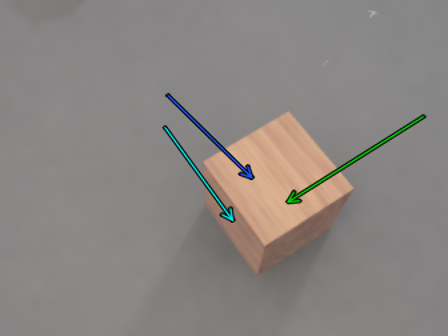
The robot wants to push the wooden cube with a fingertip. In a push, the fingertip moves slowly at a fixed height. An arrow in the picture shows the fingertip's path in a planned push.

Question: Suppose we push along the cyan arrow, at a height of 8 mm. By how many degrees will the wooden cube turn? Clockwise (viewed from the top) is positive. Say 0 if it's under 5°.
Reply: -22

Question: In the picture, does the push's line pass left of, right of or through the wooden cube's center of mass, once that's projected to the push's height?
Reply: Left of it

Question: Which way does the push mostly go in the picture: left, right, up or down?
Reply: down

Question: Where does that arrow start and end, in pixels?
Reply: From (164, 127) to (232, 220)
